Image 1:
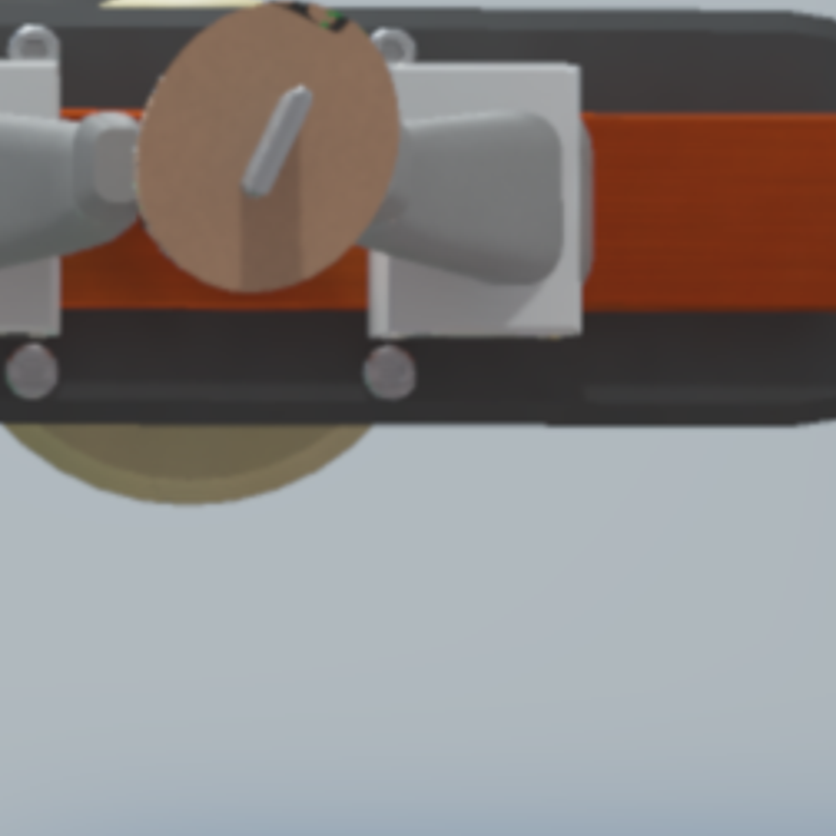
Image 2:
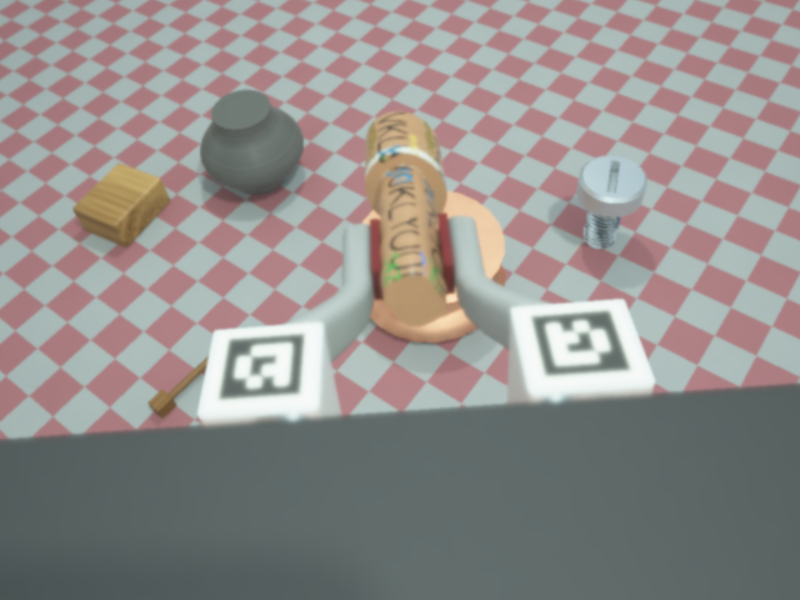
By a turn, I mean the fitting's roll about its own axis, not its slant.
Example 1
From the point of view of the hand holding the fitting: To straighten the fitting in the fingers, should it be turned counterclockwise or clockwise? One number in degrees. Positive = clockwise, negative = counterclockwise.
25.4
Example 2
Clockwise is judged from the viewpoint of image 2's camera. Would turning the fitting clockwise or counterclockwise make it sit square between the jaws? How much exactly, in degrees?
clockwise, 25.4 degrees
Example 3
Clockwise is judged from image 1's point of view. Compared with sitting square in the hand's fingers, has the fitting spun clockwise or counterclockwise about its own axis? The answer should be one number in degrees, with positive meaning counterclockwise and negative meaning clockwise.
-25.4
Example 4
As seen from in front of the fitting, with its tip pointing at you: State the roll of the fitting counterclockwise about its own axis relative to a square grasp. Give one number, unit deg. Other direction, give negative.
-25.4
